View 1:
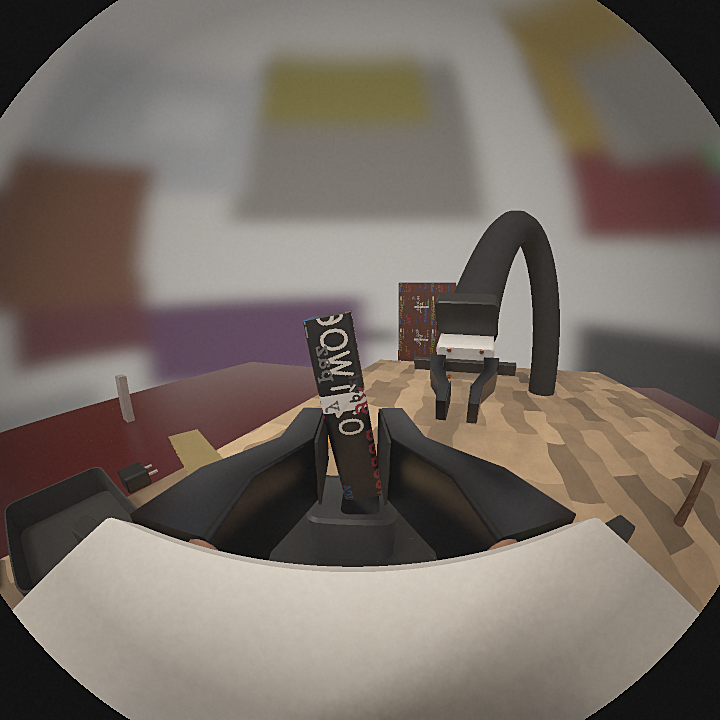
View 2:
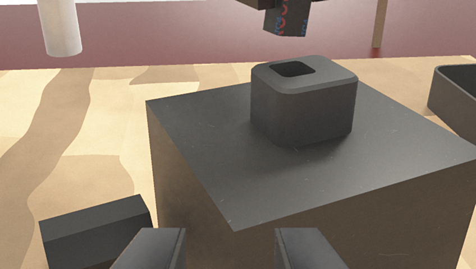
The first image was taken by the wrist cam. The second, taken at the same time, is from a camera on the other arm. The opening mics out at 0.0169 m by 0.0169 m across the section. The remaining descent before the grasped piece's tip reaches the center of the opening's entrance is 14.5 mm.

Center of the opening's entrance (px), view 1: (360, 502)
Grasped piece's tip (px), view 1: (363, 486)
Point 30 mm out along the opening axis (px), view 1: (360, 446)
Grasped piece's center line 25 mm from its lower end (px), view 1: (351, 434)
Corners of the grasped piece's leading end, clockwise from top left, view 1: (345, 477), (379, 472), (383, 495), (344, 501)
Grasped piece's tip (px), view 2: (283, 33)
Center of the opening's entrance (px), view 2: (292, 68)
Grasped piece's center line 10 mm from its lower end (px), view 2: (287, 9)
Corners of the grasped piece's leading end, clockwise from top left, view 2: (260, 29), (288, 30), (307, 37), (278, 36)
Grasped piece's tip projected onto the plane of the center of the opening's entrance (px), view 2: (282, 64)
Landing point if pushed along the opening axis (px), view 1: (362, 511)

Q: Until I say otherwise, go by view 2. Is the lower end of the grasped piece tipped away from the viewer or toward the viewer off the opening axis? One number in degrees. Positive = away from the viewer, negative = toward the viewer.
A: -8

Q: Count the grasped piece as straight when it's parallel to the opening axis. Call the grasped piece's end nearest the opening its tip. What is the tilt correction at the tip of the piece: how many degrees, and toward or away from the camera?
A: 8° away from the camera

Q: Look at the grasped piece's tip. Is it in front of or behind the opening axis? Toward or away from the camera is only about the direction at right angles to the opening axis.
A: Behind

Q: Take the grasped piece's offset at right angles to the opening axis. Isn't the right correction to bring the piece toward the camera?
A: Yes

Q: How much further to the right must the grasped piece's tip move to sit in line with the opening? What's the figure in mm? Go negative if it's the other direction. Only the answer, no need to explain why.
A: 4

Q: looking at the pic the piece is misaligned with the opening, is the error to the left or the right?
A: to the left

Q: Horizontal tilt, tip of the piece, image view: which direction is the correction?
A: Right

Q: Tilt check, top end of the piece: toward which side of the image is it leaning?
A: Right

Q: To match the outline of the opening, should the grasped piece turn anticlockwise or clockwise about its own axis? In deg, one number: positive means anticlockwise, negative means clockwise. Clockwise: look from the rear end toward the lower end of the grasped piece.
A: -3
